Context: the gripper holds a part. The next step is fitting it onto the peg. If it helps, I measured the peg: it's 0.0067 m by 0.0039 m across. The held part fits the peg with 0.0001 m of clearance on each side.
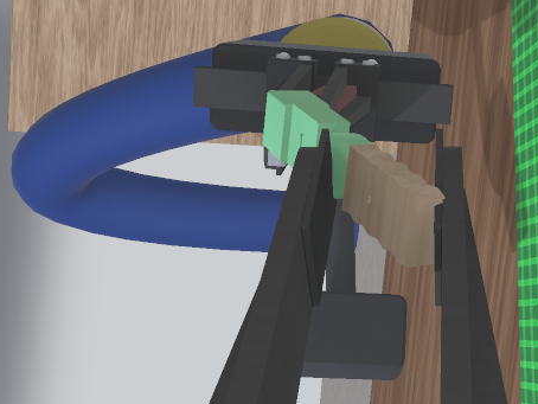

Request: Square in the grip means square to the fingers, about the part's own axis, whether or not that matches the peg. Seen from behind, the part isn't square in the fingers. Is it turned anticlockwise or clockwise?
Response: clockwise
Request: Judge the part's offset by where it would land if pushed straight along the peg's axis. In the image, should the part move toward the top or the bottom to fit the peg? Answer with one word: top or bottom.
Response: bottom
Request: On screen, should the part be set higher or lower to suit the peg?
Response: lower
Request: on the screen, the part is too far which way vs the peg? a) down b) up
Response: b
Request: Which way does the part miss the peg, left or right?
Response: right
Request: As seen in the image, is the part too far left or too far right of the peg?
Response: Too far right
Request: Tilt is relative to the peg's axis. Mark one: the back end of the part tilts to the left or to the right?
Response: right
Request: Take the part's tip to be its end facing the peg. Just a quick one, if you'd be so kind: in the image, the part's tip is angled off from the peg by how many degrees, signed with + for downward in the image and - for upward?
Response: -11°
